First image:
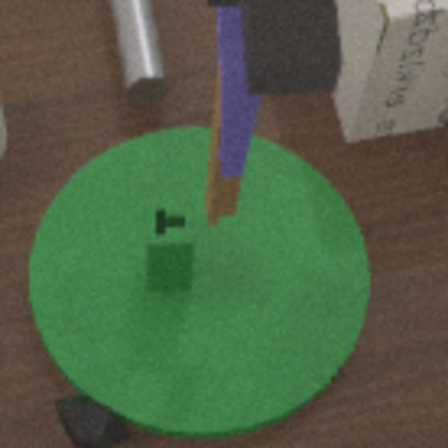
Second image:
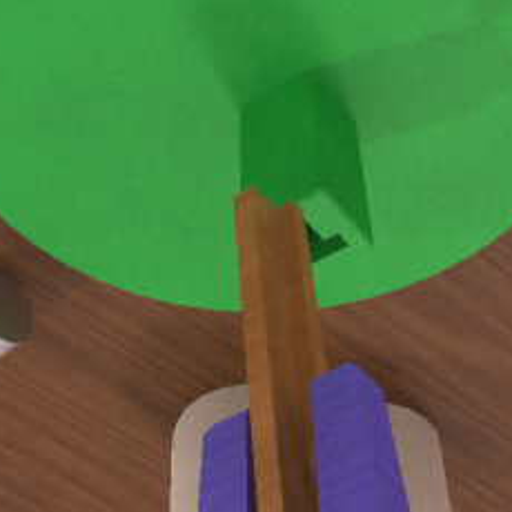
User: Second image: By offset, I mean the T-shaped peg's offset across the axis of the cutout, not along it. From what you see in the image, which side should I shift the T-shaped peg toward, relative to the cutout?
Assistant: The right

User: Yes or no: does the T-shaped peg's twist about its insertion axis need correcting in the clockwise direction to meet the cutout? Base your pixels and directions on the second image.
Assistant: Yes

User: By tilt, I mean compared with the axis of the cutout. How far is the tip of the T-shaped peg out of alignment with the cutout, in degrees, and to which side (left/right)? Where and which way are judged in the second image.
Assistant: 2.5 degrees, left

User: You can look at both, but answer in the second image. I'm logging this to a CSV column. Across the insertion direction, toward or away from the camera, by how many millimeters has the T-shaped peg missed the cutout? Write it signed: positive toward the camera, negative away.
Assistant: 11

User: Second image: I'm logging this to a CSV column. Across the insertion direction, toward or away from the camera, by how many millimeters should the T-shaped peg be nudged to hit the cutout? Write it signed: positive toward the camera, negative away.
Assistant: -11

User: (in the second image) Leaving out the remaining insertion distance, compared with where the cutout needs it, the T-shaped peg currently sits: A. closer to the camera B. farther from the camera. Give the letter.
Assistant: A
